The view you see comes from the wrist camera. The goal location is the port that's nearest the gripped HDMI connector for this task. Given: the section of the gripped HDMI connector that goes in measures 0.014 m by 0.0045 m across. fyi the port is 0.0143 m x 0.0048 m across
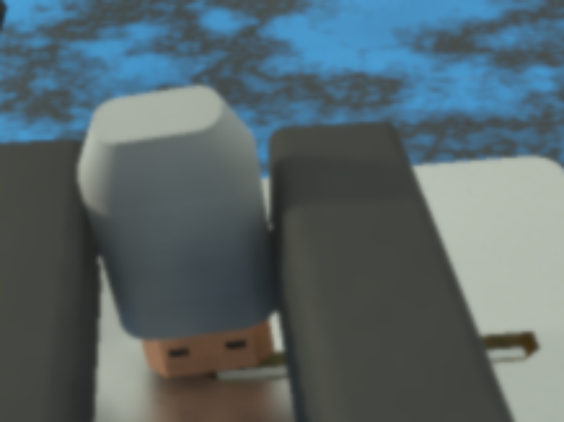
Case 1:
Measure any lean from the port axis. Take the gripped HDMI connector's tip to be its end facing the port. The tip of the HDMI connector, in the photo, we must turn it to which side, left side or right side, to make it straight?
left
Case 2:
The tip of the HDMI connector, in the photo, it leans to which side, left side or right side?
right
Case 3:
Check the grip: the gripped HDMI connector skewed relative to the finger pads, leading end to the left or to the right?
right
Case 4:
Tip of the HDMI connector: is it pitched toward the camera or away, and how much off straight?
Away, 13°
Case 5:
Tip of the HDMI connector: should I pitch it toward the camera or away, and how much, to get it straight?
Toward, 13°
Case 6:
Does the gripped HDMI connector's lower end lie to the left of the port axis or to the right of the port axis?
left
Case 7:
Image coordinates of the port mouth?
(268, 366)
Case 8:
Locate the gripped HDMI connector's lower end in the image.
(211, 356)
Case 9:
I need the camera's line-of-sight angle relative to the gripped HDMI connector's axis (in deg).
38°
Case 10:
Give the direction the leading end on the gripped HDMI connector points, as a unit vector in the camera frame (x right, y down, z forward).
[0.17, 0.73, 0.66]
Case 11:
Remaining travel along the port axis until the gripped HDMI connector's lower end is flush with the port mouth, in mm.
1.5 mm
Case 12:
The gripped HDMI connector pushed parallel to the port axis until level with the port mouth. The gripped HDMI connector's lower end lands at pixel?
(212, 366)
